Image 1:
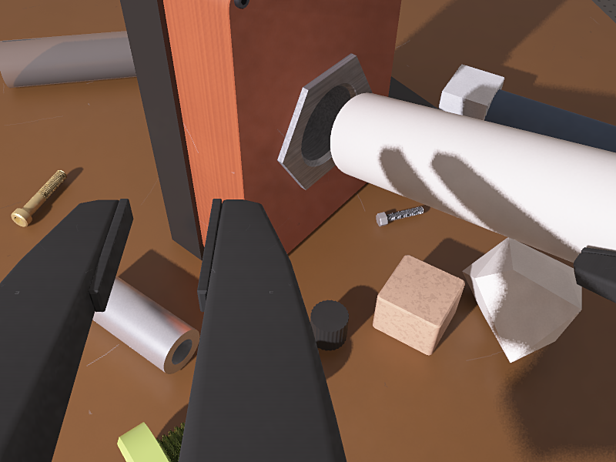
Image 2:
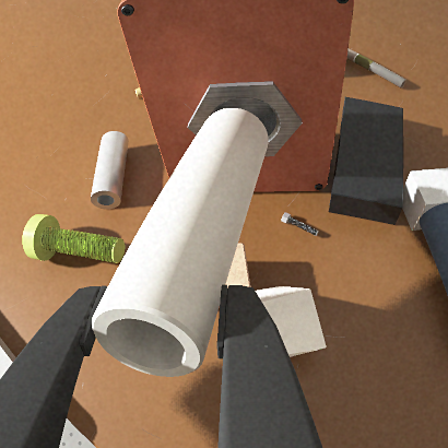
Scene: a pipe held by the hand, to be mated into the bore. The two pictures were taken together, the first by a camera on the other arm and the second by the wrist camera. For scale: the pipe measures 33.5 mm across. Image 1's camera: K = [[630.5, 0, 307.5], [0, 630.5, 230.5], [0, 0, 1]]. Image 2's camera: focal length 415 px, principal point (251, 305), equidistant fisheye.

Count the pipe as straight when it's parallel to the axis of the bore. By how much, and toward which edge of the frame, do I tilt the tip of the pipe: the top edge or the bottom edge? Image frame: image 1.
7° toward the top edge

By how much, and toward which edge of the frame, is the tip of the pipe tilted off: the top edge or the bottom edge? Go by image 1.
7° toward the bottom edge

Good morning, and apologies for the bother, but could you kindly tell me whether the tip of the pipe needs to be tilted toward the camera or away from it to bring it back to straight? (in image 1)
Toward

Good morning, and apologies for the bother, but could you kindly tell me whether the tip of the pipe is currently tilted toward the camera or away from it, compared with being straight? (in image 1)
Away

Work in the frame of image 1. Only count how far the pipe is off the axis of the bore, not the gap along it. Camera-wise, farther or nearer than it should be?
Nearer

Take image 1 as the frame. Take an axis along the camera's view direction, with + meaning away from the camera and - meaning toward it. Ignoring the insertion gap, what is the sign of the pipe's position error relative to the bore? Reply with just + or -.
-

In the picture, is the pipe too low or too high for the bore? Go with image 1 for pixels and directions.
It's too high in the picture.

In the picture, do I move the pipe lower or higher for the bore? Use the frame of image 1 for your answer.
Move it lower in the picture.
